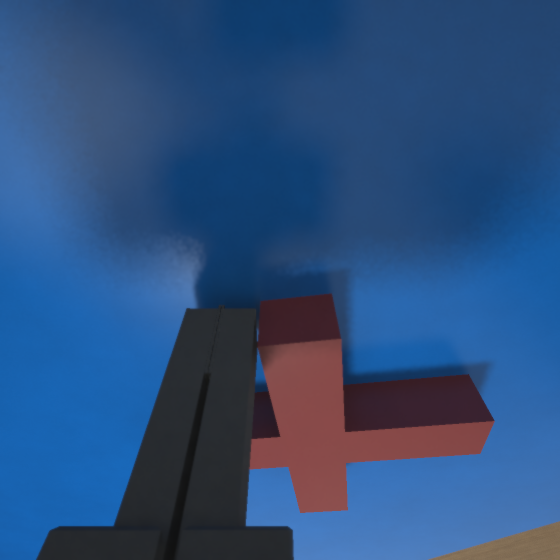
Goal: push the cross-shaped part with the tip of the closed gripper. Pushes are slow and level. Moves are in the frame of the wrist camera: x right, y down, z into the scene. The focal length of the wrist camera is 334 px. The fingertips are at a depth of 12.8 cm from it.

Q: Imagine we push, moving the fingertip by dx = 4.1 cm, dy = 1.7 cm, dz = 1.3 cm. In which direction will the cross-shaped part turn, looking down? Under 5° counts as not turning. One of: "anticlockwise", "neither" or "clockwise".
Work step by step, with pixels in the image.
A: The push goes from [224, 326] to [328, 362].
In the image, it goes mostly right.
The center of mass is at [312, 426]. Projected to the push's height, it's at [311, 414].
The push's line passes above the center of mass.
Pushing right, above the center of mass, turns it clockwise.
Answer: clockwise
